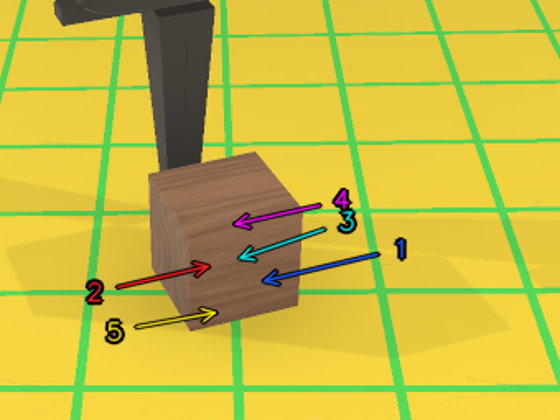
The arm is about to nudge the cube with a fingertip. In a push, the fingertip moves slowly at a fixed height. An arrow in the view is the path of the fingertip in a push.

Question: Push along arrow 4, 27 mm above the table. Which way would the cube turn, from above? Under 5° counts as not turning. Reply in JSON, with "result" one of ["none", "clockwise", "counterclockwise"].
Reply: {"result": "none"}
